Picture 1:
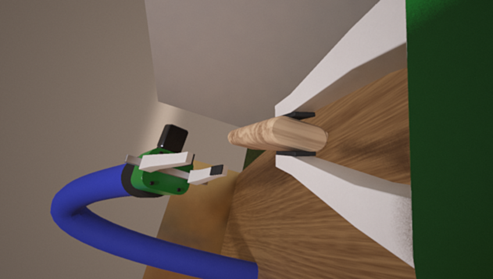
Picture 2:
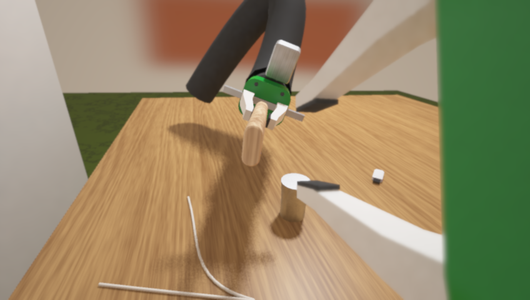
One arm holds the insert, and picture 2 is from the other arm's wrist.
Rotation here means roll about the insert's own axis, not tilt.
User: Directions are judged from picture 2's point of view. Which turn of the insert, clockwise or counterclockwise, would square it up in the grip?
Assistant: clockwise
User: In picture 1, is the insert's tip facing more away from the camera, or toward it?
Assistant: away
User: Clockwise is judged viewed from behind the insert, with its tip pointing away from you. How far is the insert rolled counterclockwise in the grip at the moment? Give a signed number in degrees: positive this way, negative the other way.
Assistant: -14
